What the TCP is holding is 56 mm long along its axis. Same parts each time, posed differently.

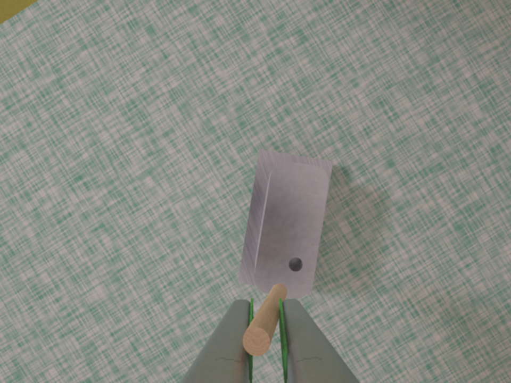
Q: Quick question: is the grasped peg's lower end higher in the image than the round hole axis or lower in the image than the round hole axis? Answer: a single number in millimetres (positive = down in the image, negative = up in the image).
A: 2.8

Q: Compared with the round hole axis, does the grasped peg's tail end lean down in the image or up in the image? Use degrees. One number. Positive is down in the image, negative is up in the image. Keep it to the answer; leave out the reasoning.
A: -6

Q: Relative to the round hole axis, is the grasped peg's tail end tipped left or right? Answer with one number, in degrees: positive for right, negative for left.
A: -9
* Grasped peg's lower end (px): [279, 291]
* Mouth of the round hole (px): [295, 264]
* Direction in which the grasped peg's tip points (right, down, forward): [0.17, 0.11, 0.98]

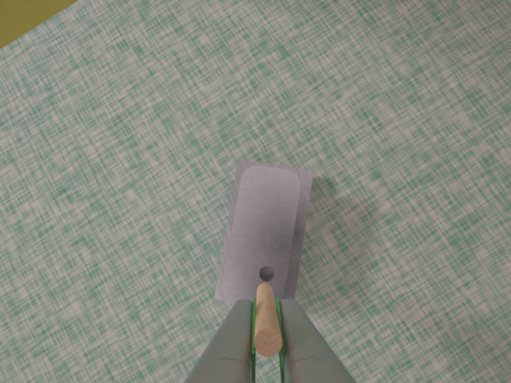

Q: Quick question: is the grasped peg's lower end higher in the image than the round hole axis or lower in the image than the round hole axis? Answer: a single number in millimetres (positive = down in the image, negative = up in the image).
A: 3.2

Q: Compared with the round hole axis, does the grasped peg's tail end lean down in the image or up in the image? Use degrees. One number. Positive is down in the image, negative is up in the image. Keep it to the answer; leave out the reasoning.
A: 0

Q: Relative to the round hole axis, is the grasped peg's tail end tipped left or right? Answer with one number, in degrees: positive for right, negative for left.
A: 3
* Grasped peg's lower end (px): [264, 291]
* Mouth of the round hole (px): [266, 273]
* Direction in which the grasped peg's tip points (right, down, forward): [0.02, 0.11, 0.99]

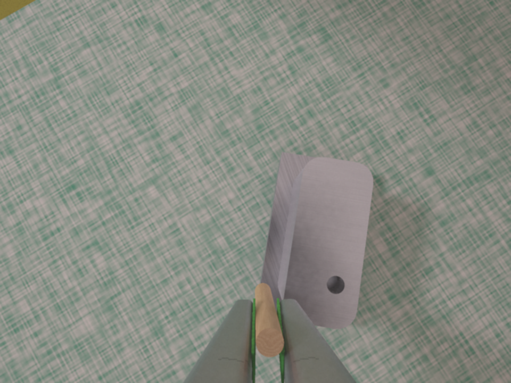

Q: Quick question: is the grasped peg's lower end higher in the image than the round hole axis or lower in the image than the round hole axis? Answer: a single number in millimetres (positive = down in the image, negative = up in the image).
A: 2.3

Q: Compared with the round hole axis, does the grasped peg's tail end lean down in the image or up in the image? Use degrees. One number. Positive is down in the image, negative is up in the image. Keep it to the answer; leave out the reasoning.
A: 0

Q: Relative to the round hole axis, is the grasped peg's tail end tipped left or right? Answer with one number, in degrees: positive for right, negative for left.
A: 1
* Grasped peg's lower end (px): [262, 291]
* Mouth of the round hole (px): [335, 284]
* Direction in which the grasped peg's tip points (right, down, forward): [-0.01, 0.10, 0.99]

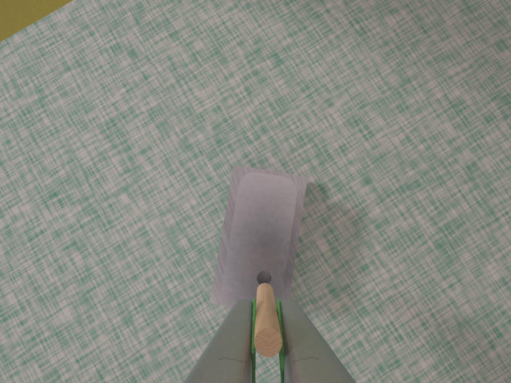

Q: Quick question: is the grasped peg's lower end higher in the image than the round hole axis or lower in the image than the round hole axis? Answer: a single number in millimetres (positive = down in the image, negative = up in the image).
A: 0.4

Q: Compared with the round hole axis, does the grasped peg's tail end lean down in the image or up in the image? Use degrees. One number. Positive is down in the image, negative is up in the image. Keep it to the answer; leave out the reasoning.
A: 0

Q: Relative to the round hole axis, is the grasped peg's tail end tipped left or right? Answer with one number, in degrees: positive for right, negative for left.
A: 0
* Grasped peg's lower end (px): [264, 291]
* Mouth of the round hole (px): [264, 278]
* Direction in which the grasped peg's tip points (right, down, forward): [0.02, 0.11, 0.99]

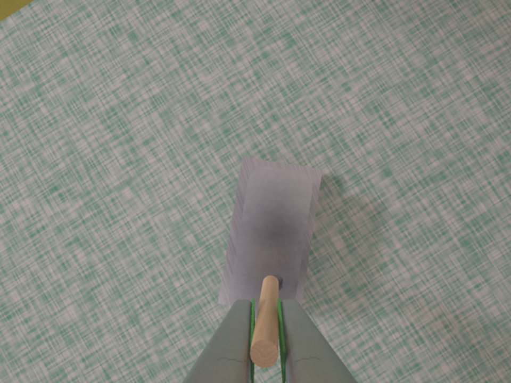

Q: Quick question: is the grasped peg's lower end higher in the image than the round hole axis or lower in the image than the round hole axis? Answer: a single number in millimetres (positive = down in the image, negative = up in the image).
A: -3.3

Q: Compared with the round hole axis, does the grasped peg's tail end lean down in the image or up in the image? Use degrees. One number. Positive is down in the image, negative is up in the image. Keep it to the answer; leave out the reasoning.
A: 3

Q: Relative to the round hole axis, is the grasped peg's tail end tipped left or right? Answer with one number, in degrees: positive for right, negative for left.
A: -2
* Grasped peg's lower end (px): [270, 283]
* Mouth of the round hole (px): [275, 282]
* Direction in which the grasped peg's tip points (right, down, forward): [0.07, 0.00, 1.00]
